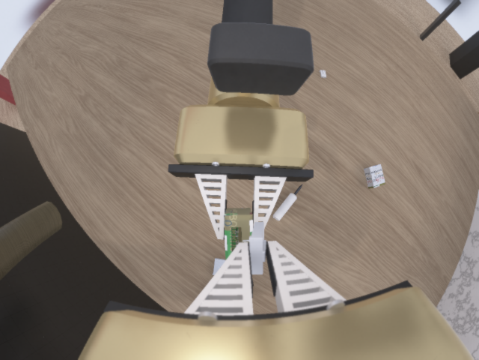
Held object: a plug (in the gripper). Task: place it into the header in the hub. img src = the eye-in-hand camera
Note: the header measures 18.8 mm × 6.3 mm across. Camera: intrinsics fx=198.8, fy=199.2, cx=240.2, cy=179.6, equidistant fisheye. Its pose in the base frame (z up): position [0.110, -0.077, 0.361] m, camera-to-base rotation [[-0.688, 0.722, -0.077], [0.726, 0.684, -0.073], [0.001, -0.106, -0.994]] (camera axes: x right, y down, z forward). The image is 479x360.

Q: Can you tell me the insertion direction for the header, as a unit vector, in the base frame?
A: [-0.08, -0.09, -0.99]

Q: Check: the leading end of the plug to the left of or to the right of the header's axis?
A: right

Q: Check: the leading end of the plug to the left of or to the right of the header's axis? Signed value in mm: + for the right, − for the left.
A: +14.1

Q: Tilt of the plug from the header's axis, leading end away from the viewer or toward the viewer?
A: toward

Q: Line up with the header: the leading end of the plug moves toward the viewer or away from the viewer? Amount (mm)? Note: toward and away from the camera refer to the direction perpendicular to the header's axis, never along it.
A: away, 2.8 mm

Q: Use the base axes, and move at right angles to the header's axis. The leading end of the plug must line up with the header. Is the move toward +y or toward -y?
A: -y

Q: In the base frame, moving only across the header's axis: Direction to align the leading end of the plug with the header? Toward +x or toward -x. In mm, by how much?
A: +x, 12.7 mm

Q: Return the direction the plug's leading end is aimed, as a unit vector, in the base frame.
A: [-0.24, -0.03, -0.97]

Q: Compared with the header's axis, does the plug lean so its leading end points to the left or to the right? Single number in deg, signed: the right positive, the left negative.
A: +9

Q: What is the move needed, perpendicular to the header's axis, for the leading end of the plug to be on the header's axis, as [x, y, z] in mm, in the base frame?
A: [12.7, -6.6, -0.5]

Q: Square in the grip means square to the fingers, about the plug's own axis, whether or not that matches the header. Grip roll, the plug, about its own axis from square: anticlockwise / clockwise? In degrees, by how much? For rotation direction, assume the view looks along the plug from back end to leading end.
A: 0°
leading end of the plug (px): x=259, y=236
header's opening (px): x=236, y=241
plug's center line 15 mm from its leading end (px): x=257, y=246
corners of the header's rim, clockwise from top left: x=231, y=227, x=241, y=227, x=242, y=255, x=231, y=255
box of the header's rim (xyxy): [231, 227, 242, 255]
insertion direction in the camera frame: [-0.01, -0.02, 1.00]
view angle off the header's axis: 19°
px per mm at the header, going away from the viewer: 1.5
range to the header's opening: 12.4 cm
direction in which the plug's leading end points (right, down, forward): [0.14, -0.09, 0.99]
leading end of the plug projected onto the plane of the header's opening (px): x=258, y=234
